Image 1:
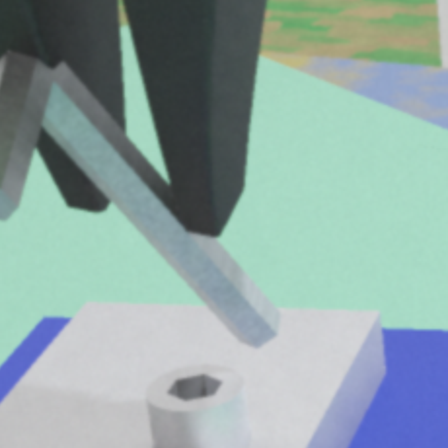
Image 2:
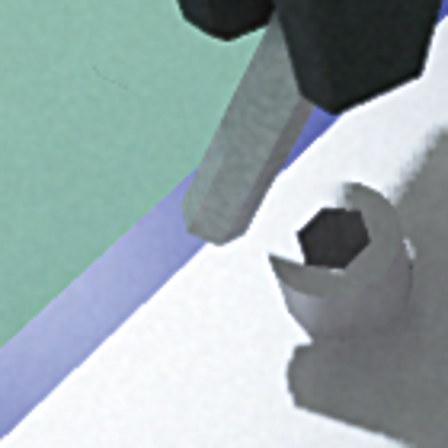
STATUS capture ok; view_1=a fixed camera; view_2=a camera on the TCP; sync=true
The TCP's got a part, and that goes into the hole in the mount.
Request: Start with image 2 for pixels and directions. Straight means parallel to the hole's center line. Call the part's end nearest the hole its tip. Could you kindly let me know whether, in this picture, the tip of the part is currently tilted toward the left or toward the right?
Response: The tip is tilted toward the left.
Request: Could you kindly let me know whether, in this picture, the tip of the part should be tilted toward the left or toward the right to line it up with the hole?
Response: The tip should be tilted toward the right.
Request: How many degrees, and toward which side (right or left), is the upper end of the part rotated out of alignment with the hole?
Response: 33.9° to the right
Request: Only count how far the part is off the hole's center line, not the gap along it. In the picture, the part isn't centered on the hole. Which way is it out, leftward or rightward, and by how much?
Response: Leftward, 9.7 mm
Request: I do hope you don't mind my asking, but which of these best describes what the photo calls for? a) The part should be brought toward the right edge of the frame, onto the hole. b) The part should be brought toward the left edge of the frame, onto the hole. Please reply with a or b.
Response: a
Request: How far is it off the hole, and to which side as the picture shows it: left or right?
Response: 9.7 mm to the left
